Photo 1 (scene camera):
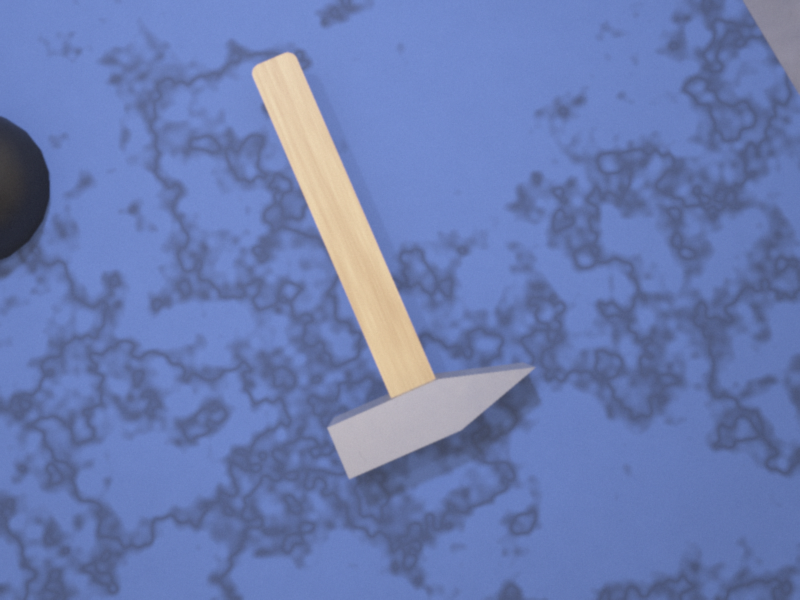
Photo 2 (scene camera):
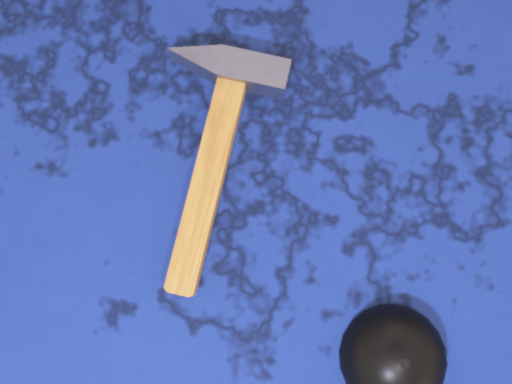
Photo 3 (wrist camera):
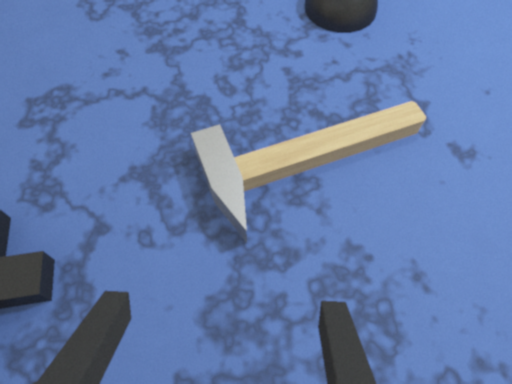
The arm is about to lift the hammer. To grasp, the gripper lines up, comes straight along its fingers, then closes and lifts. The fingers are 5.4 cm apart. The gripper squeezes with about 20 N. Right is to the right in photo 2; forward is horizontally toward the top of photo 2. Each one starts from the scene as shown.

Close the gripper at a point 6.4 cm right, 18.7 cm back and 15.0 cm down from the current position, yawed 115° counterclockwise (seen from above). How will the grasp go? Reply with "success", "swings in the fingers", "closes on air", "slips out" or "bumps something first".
bumps something first

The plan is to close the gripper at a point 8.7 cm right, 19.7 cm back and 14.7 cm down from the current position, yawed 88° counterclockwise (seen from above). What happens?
It swings in the fingers, since they grip too far from its center of mass.

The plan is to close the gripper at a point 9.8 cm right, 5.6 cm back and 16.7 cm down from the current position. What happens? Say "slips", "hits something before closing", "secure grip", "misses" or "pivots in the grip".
hits something before closing

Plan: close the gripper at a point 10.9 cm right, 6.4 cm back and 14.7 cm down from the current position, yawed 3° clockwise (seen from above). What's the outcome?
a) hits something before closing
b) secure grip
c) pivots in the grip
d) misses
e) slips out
b

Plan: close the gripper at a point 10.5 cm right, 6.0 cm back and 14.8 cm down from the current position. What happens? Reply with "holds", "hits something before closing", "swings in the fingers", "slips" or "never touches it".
holds
